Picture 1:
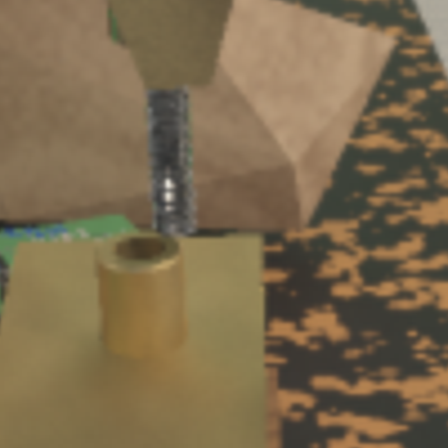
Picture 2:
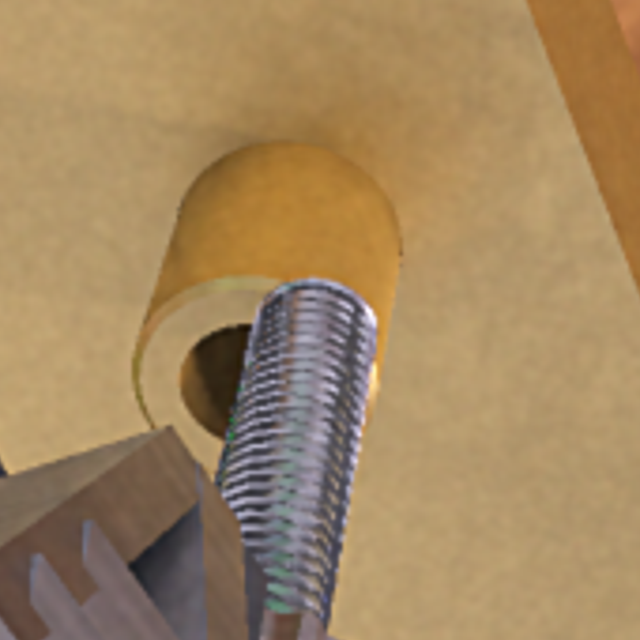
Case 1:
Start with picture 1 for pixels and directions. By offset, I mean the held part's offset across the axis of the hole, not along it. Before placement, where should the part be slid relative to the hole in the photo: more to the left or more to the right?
It should be slid more to the left.
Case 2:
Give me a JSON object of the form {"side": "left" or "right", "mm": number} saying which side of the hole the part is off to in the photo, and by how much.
{"side": "right", "mm": 4.1}
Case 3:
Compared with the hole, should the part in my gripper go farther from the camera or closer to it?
It should go closer to the camera.
